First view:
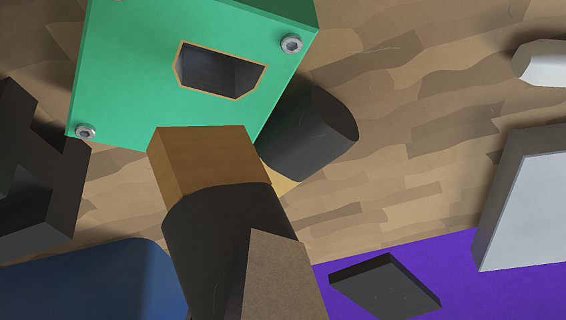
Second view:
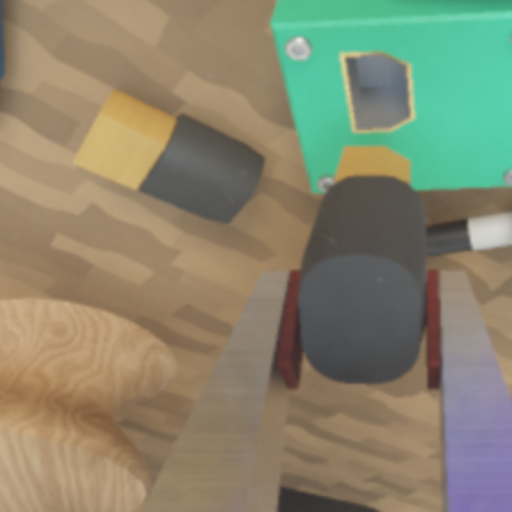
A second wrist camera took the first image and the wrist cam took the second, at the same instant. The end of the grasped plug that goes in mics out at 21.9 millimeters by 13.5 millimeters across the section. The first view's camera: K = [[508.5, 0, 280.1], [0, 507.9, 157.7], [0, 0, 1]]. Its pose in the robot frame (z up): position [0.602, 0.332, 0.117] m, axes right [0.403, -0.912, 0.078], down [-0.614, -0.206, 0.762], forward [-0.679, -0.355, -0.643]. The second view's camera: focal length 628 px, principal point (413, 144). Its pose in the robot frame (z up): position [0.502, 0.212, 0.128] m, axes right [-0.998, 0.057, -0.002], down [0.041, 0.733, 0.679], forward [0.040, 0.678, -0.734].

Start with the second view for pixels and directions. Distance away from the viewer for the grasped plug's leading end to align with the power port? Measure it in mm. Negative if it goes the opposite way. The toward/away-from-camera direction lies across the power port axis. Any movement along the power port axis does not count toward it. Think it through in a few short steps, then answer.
The second view: tip at (378, 193), power port at (379, 93)
The first view: tip at (192, 144), power port at (217, 73)
Let g be the gap along the axis, d the offset away from the second view's camera, and s the offset to the right in the second view
s ≈ 1.1 mm
In the second view it looks 21.1 mm out along the axis: 0.62 g + 0.79 d = 21.1
In the first view it looks 16.2 mm out along the axis: 0.65 g - 0.34 d + 0.68 s = 16.2
Solving: g = 26.8 mm, d = 5.7 mm
Final answer: -5.7

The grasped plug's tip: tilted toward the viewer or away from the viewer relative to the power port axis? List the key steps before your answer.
If it were straight, the grasped plug would be seen about 47° from end-on
It's seen about 26° from end-on
Its back end leans 47 - 26 = 21° toward the viewer, so its tip points away from the viewer
Final answer: Away

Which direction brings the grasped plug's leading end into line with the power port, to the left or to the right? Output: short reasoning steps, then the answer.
Tip at (378, 193), power port at (379, 93)
Gap along the axis ≈ 26.8 mm
Pushed straight in, it lands at (383, 112)
Its miss has a component of 4.8 px to the right
Scale that way ≈ 4.17 px/mm
Offset = 4.8 / 4.17 = 1.2 mm
Final answer: Left

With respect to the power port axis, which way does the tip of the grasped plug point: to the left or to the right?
Right

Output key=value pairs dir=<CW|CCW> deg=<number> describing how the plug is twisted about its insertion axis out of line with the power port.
dir=CW deg=3
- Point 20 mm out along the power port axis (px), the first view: (216, 127)
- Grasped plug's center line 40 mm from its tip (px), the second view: (362, 306)
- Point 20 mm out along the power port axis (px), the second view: (375, 151)
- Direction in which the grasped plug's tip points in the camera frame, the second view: [0.01, -0.36, 0.93]
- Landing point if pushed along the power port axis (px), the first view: (195, 69)
